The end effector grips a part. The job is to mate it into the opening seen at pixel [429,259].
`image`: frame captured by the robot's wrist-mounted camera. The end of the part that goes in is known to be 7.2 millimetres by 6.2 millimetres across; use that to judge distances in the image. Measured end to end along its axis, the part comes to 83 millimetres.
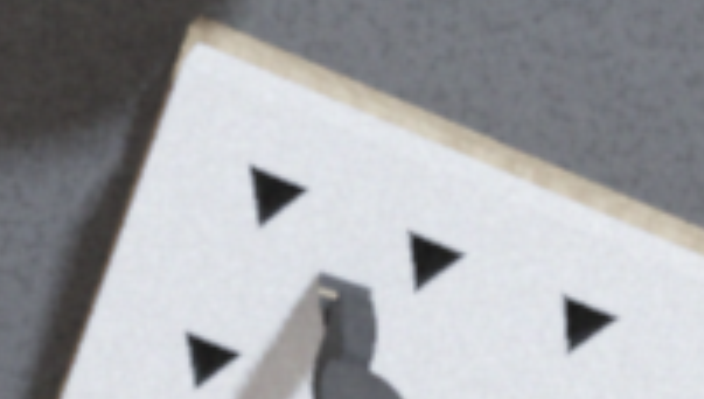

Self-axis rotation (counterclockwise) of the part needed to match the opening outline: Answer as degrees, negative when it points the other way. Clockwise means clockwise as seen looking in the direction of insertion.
-4

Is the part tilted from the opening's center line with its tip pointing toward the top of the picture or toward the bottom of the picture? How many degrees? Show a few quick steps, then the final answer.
Tip at [339, 293]
30 mm back along its center line: [344, 367]
If it were straight, that would be at [334, 364]
The difference has a component of 3.5 px toward the bottom of the picture
At about 8.7 px/mm, that's 3.5 / 8.7 = 0.4 mm
Its rear end leans asin(0.4 / 30) = 1° that way, so its tip points toward the top of the picture
Final answer: up, 1°

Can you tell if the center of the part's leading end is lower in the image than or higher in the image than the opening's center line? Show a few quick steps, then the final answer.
Tip at [339, 293], opening at [429, 259]
Gap along the axis ≈ 0.3 mm
Pushed straight in, it lands at [340, 292]
Its miss has a component of 33.7 px toward the bottom of the picture
Scale that way ≈ 7.78 px/mm
Offset = 33.7 / 7.78 = 4.3 mm
Final answer: lower

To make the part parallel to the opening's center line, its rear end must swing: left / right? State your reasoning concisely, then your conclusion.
Tip at [339, 293]
30 mm back along its center line: [344, 367]
If it were straight, that would be at [334, 364]
The difference has a component of 9.6 px right
At about 9.05 px/mm, that's 9.6 / 9.05 = 1.1 mm
Its rear end leans asin(1.1 / 30) = 2° that way, so its tip points left
Final answer: left

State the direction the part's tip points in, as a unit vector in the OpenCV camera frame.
[-0.01, -0.42, 0.91]
